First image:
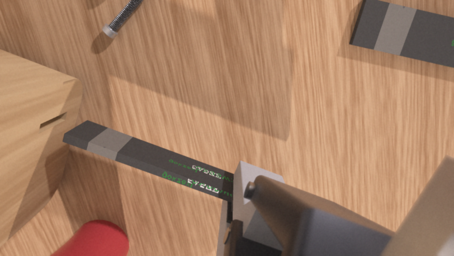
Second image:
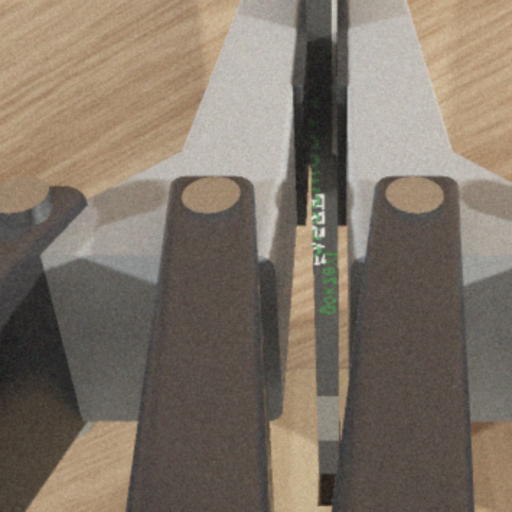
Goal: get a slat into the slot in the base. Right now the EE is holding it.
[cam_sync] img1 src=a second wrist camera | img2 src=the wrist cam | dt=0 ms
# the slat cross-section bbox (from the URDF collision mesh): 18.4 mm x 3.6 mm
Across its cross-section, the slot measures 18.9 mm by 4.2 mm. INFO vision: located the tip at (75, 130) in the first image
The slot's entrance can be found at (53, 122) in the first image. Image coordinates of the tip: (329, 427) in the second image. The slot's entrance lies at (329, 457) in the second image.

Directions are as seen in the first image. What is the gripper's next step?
It's lined up and straight, so guide it straight in.
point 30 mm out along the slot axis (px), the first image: (125, 148)
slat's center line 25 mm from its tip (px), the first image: (134, 151)
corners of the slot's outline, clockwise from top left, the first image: (40, 124), (67, 111), (65, 120), (38, 134)
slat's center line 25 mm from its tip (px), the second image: (328, 332)
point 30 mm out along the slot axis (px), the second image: (328, 348)
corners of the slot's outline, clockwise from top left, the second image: (319, 414), (340, 414), (340, 506), (317, 506)
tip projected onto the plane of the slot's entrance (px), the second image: (329, 457)
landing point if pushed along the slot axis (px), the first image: (53, 122)
